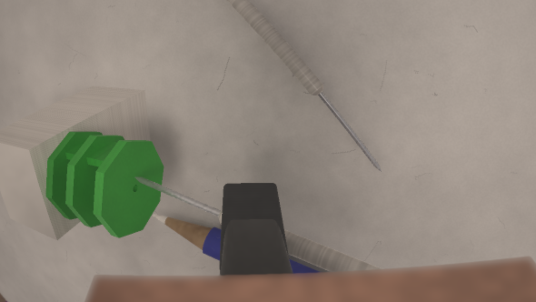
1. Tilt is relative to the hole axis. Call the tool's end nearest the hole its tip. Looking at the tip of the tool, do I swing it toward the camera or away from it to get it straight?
Toward
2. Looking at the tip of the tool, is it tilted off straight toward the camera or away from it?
Away
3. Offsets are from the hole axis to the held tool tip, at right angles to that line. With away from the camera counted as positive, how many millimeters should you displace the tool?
2 mm
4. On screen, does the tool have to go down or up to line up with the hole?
Down
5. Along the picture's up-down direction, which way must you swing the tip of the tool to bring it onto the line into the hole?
Downward
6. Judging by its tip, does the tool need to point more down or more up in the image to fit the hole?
down
